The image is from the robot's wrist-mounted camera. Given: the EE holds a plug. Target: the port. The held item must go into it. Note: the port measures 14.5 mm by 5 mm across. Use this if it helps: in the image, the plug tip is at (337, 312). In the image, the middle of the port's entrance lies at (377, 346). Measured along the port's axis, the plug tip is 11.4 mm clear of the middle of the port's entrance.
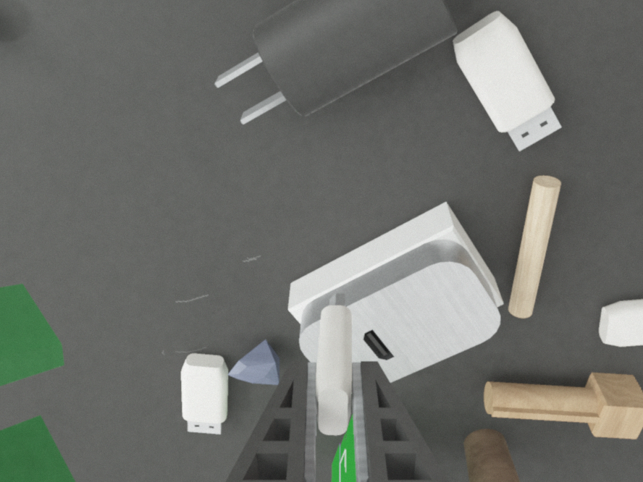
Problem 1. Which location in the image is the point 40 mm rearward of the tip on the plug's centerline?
(333, 410)
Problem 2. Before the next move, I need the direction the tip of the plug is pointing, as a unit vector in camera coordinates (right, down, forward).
[0.04, -0.46, 0.89]
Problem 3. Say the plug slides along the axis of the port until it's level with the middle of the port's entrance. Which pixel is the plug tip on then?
(337, 289)
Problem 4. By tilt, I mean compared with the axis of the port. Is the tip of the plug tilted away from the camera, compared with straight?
Yes
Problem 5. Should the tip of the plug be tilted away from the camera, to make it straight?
No
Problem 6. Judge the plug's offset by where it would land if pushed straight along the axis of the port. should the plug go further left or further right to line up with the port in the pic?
further right
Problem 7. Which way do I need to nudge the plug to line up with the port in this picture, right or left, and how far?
Right, 12.2 mm
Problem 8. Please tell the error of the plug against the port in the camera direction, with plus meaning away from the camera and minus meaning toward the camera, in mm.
-24.5 mm
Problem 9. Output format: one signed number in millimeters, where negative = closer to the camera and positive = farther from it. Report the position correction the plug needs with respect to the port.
24.5
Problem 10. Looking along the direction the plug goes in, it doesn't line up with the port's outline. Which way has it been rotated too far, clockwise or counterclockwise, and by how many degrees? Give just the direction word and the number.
clockwise 33
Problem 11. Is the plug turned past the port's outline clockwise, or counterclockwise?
clockwise
